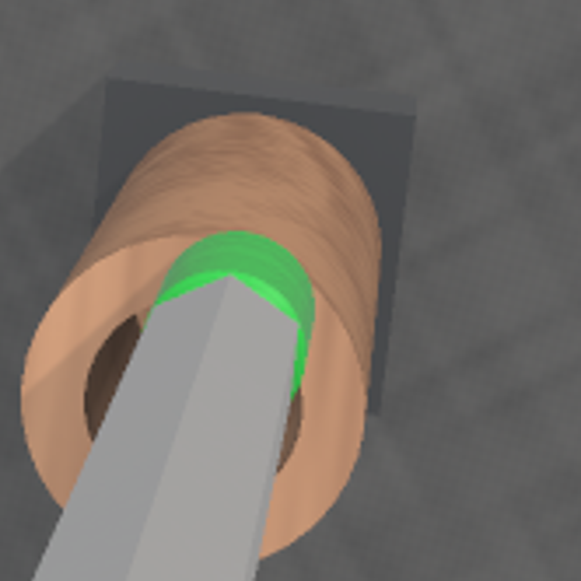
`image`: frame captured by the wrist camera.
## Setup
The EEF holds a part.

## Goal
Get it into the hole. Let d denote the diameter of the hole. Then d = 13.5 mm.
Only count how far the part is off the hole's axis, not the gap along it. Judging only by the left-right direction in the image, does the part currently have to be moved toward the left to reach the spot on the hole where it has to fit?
Yes

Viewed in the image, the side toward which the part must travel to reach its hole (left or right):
Left

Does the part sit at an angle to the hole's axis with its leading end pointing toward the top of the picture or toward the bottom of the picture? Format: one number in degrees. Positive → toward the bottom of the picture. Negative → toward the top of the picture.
0

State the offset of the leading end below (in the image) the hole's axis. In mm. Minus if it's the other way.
-6.4

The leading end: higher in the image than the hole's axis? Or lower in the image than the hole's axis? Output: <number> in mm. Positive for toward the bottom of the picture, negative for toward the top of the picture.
-6.4
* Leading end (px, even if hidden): [238, 305]
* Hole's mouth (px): [193, 405]
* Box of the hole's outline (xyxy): [84, 298, 302, 511]
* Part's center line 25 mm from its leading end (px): [208, 398]
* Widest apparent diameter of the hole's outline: 219 px
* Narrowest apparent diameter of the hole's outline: 210 px
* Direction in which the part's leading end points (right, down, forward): [0.00, -0.28, 0.96]

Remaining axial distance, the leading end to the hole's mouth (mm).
Can't tell exactly when looking along the axis: about 0 to 8 mm. A side view would settle it.
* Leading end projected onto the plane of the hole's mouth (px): [238, 304]
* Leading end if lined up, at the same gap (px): [193, 406]
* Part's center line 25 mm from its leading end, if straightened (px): [208, 398]
